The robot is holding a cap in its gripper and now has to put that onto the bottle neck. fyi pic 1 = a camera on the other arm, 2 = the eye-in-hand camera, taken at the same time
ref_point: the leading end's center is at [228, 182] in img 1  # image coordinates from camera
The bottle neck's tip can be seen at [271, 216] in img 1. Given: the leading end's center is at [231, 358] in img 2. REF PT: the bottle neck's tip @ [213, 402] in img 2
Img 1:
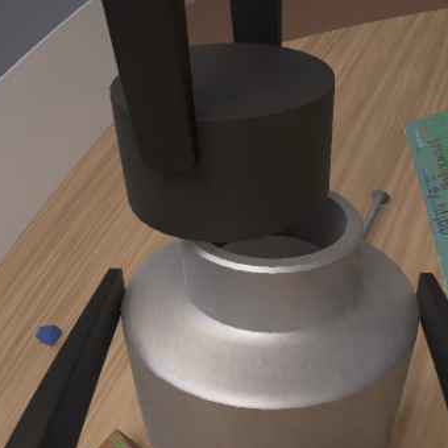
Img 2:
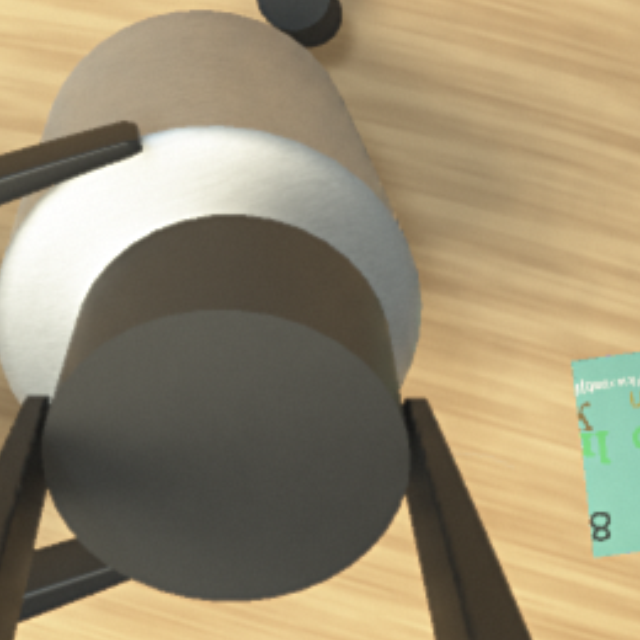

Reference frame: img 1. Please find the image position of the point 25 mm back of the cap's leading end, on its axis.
[222, 84]
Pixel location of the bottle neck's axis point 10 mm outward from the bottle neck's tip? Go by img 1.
[272, 178]
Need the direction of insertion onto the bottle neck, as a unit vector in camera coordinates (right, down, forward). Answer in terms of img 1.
[-0.01, 0.76, 0.64]
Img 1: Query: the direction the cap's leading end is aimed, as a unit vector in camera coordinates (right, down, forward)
[0.01, 0.71, 0.70]
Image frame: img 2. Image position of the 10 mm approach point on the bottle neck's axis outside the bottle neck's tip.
[215, 439]
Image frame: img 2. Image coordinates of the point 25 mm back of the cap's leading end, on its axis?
[225, 460]
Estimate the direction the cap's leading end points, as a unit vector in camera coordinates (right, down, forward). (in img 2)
[0.03, -0.63, 0.77]
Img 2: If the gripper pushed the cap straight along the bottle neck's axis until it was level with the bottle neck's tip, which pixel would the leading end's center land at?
[229, 339]
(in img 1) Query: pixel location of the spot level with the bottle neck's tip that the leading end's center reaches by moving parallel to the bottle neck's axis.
[228, 203]
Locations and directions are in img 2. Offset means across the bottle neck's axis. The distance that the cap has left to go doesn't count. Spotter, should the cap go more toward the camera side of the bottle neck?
No
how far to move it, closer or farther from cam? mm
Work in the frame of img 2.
farther, 12 mm
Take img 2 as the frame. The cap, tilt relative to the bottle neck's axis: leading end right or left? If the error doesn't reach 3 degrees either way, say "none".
Right
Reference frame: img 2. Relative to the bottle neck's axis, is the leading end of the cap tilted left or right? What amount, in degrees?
Right, 5 degrees
